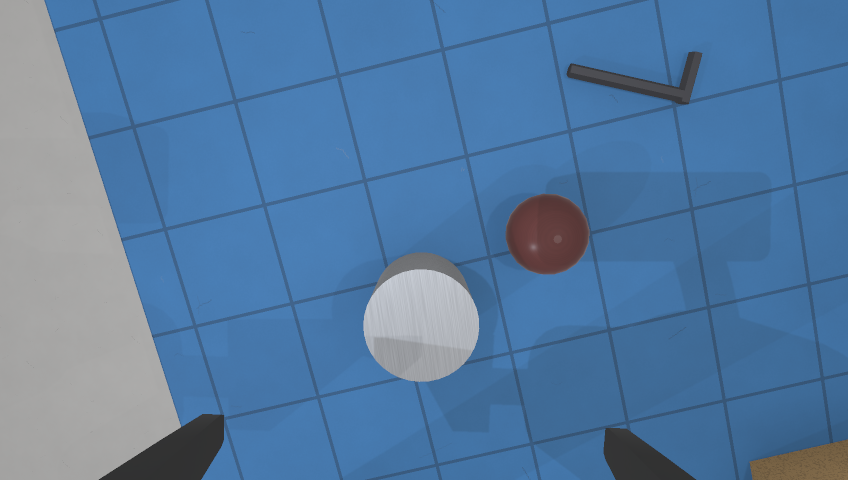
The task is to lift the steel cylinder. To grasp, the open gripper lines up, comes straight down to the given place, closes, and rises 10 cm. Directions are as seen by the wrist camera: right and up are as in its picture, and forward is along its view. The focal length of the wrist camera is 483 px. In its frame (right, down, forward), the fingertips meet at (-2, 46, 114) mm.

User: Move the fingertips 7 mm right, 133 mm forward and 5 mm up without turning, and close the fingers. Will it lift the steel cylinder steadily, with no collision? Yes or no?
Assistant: Yes

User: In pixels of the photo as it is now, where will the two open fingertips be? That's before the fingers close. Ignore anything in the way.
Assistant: (345, 316) and (521, 322)
